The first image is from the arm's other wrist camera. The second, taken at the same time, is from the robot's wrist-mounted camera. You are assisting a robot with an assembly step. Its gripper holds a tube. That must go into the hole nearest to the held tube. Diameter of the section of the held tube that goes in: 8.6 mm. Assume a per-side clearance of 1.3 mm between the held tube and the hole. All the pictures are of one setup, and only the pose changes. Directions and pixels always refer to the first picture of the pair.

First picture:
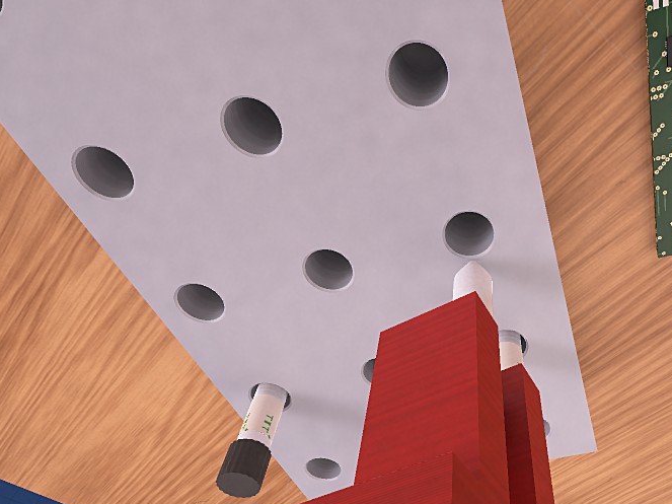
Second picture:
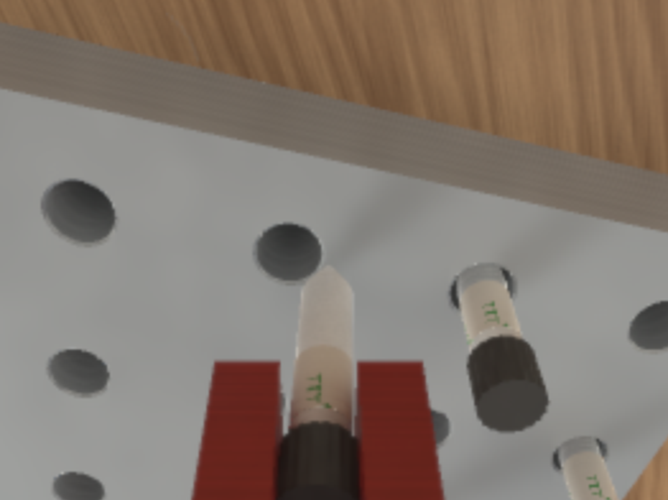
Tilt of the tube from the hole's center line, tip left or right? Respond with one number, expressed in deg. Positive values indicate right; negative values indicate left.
1
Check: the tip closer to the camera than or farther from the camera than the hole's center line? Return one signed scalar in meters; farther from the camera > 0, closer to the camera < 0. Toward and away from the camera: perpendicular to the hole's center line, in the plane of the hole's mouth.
0.0072
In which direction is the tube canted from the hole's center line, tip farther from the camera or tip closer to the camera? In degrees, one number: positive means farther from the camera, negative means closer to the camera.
1
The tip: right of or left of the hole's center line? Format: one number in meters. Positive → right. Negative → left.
0.0008
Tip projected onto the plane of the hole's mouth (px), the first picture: (473, 262)

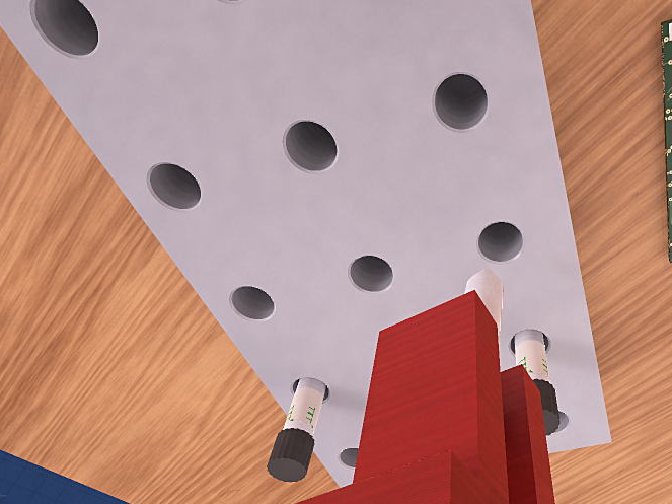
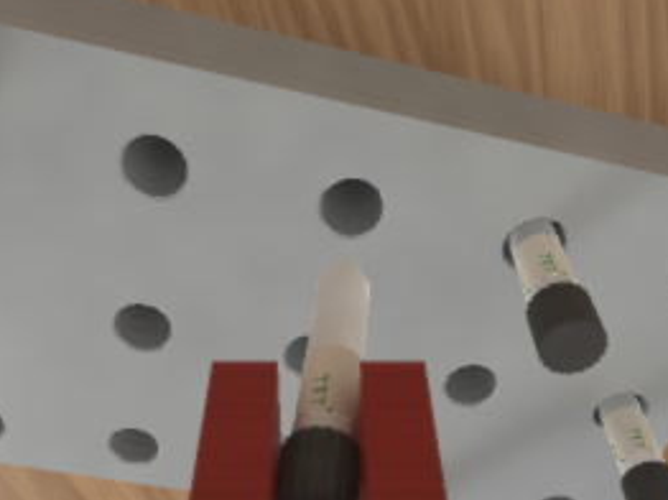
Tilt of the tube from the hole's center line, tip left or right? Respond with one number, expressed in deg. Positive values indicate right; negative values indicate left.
5
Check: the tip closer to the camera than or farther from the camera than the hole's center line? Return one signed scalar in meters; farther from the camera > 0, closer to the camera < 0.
0.0007
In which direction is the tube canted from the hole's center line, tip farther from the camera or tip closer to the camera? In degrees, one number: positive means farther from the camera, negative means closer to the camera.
3
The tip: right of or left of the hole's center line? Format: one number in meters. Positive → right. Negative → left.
-0.0037
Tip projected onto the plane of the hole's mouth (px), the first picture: (486, 246)

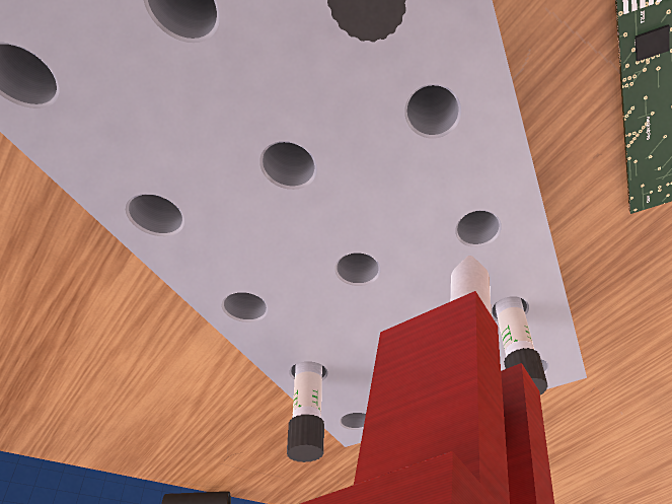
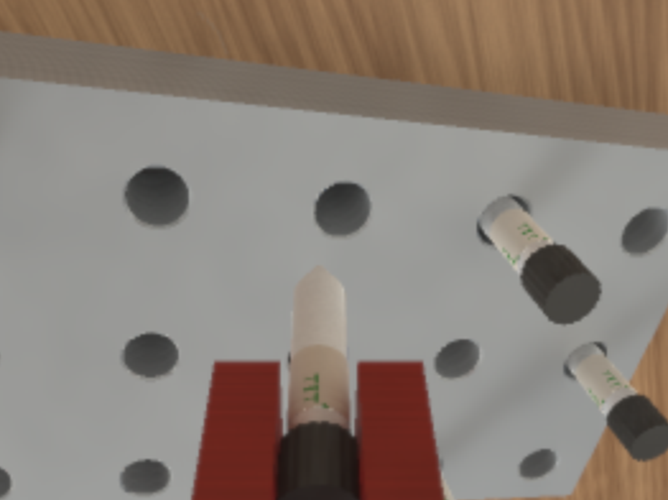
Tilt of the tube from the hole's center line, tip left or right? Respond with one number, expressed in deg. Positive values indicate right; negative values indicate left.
6
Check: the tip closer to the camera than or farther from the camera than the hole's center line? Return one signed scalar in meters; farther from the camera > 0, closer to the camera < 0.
-0.0084
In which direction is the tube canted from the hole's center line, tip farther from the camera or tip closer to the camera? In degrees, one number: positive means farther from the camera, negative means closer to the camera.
11
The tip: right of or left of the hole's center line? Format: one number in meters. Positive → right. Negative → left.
-0.0037
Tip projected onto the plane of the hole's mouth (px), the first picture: (459, 207)

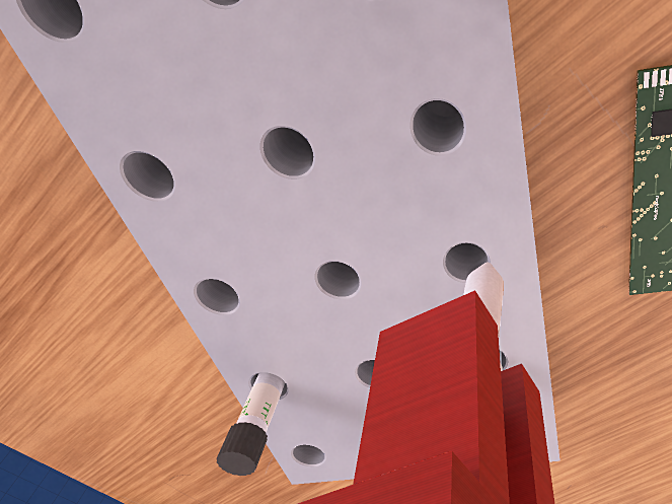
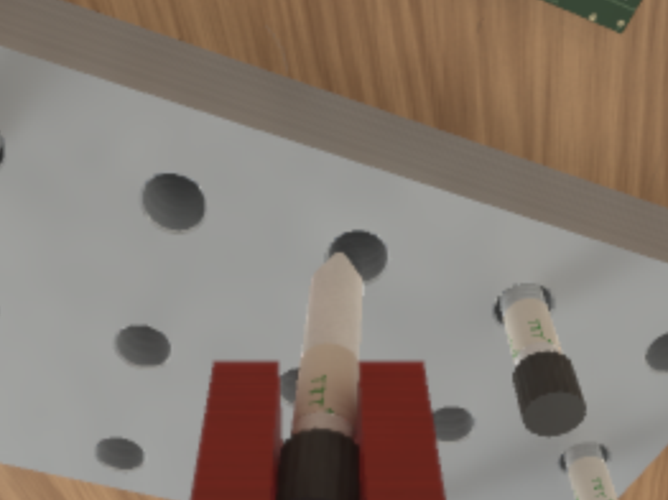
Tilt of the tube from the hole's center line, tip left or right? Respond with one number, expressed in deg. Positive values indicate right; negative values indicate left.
4
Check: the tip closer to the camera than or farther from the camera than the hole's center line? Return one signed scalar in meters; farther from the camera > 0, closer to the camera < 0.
-0.0070
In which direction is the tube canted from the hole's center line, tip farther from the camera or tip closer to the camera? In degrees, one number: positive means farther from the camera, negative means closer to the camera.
1
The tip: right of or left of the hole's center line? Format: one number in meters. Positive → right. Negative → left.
0.0052
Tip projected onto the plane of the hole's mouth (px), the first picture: (487, 240)
